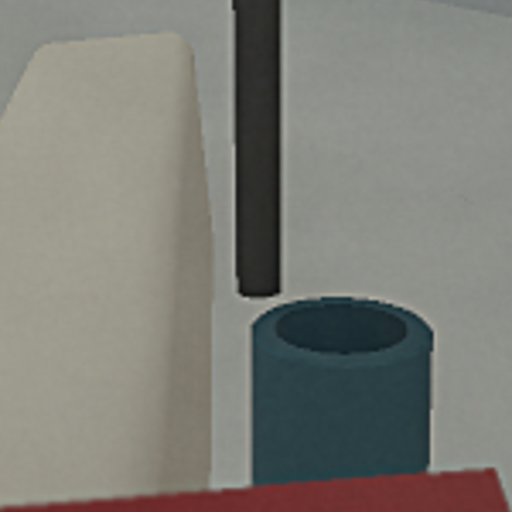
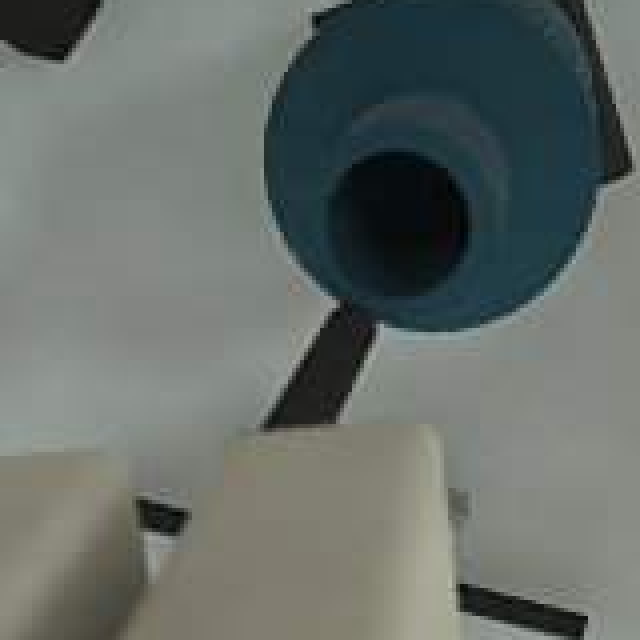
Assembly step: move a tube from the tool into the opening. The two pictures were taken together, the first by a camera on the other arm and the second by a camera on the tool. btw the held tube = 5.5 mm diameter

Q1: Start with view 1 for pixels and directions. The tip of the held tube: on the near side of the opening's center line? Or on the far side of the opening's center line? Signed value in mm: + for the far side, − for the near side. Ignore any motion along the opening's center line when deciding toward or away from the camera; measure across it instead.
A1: 6
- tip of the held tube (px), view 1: [259, 290]
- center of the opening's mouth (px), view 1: [340, 327]
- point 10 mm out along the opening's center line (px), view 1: [341, 245]
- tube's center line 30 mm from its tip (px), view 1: [257, 42]
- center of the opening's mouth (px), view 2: [397, 225]
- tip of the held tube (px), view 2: [351, 328]
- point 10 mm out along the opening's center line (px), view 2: [387, 243]
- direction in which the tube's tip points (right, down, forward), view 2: [0.05, -0.38, 0.93]
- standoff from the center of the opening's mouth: 2 mm
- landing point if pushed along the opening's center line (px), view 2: [353, 323]
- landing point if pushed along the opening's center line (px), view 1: [259, 307]
